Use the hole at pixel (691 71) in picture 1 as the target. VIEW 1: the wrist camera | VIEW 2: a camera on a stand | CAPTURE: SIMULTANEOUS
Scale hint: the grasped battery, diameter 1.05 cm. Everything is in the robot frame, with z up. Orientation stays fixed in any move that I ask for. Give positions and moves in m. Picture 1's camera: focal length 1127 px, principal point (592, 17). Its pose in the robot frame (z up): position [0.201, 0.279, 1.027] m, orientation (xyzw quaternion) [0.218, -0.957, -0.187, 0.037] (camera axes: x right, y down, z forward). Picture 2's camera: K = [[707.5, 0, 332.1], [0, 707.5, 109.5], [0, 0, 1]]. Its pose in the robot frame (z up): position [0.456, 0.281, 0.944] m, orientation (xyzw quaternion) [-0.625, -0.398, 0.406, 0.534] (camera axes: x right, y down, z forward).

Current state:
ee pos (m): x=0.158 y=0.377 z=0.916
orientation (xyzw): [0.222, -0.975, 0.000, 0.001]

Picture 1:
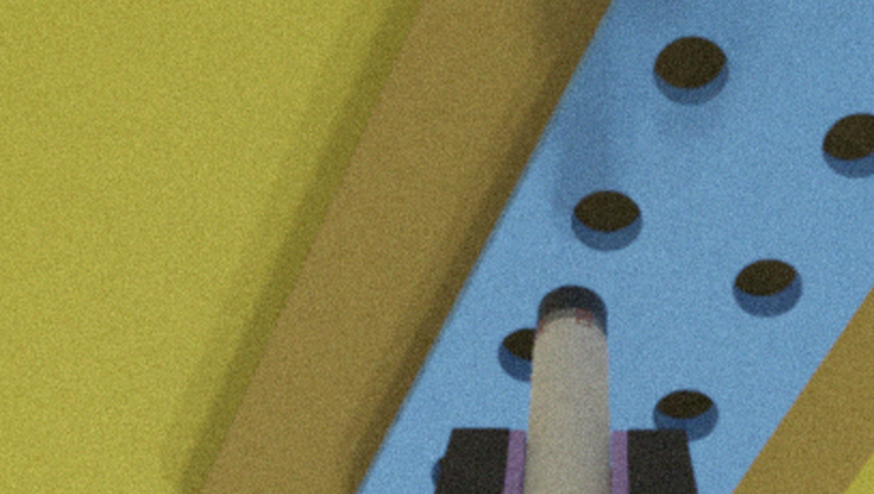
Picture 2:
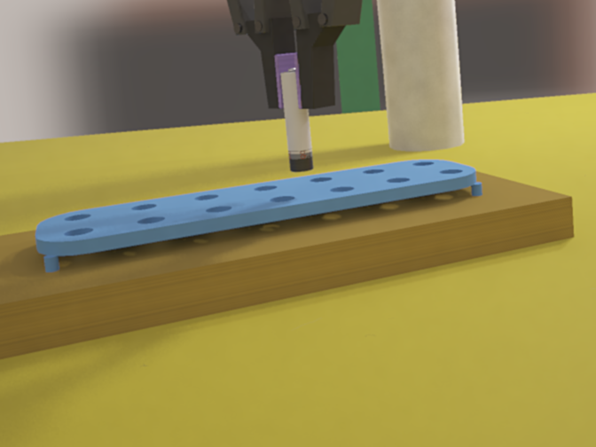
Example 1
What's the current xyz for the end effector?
x=0.158 y=0.377 z=0.916

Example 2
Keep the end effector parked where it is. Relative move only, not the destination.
x=0.000 y=0.000 z=0.000

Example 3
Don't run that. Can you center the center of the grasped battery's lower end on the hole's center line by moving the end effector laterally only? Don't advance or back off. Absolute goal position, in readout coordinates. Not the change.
x=0.157 y=0.339 z=0.916
